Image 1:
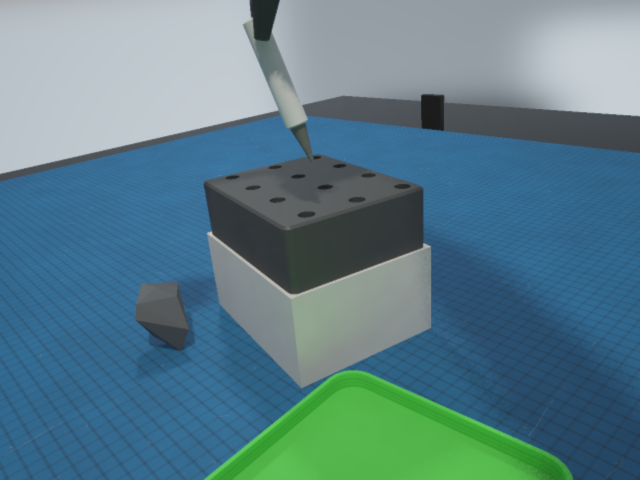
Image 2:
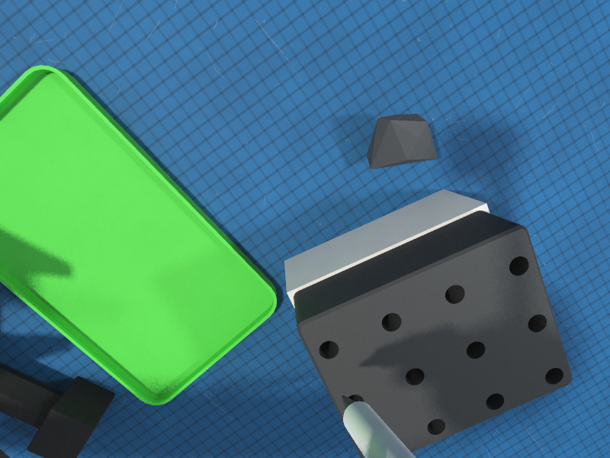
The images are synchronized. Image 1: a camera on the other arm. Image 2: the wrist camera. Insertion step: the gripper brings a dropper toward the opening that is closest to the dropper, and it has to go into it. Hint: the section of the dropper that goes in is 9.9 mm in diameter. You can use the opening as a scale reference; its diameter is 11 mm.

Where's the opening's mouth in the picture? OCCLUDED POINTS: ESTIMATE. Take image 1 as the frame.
(306, 214)
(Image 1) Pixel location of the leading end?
(312, 161)
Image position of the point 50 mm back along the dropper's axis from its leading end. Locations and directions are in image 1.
(278, 79)
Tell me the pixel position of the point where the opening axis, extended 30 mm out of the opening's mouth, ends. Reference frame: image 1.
(301, 166)
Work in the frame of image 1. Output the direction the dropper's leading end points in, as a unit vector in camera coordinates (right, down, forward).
[0.38, 0.88, 0.30]
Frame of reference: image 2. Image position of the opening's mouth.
(328, 350)
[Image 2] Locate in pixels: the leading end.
(343, 397)
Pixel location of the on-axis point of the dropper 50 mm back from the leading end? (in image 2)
(381, 447)
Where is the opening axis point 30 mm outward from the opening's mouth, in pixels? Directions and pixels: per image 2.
(337, 383)
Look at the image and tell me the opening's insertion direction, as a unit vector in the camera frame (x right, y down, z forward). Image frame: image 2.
[-0.07, -0.23, 0.97]
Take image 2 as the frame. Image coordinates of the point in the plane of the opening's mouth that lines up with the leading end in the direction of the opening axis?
(333, 360)
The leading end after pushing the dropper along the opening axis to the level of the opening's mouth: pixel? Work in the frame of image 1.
(317, 211)
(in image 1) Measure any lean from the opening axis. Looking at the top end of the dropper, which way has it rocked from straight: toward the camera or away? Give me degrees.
Away from the camera, 5°
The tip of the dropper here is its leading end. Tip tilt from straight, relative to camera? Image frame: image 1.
5° toward the camera.
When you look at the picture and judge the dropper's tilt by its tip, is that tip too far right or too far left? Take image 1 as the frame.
The tip is too far right.
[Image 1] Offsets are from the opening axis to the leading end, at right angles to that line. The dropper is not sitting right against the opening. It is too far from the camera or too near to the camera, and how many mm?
Too far from the camera, by 3.4 mm.
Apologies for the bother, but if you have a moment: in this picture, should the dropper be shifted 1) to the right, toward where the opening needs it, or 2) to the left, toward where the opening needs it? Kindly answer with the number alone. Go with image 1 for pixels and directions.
2
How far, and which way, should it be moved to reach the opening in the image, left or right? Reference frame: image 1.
6.6 mm left
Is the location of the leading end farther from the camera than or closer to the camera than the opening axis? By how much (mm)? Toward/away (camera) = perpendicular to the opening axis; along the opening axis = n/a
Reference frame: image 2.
Farther, 7.3 mm
